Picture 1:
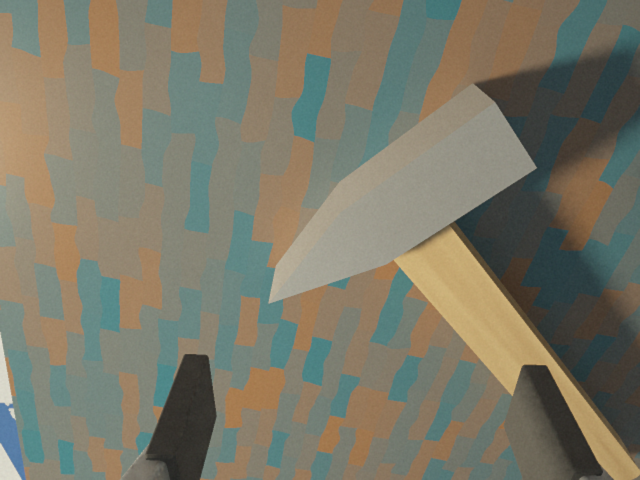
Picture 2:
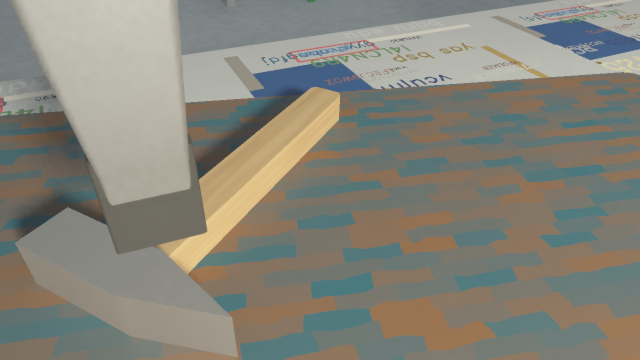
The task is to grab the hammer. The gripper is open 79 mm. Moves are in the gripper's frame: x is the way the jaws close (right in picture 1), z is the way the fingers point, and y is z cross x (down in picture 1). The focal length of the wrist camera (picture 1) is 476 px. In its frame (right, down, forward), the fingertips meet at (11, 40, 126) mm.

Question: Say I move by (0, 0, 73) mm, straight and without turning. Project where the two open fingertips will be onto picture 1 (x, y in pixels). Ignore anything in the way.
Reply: (253, 247) and (452, 252)

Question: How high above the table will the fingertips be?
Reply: 12 mm

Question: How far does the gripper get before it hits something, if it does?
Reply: About 65 mm

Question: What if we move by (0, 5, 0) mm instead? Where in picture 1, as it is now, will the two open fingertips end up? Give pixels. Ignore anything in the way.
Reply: (215, 400) and (507, 410)

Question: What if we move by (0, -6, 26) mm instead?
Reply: (230, 308) and (488, 315)

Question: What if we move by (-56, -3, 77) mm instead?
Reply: (117, 232) and (311, 237)
